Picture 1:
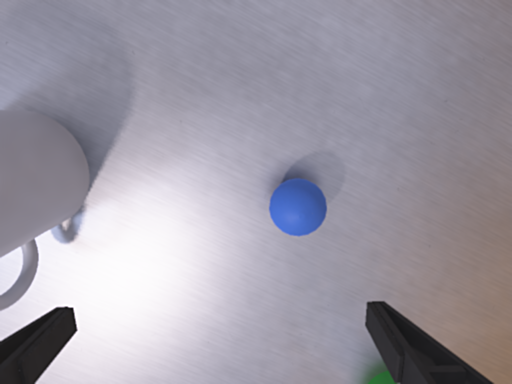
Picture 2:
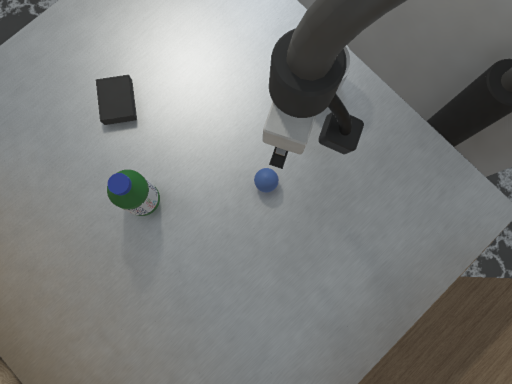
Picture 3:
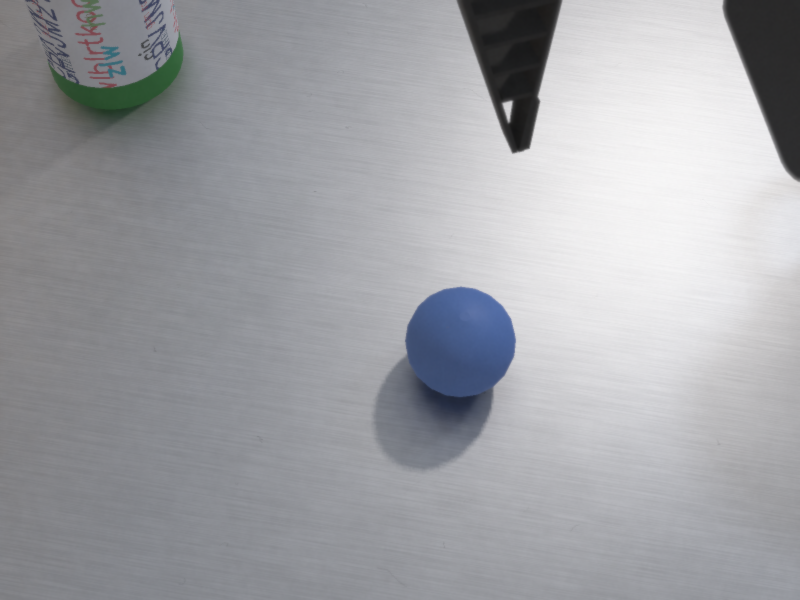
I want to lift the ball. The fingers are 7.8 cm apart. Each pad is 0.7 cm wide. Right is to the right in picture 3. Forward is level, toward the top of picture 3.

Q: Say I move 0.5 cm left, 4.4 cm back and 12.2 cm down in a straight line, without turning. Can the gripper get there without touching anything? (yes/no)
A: yes
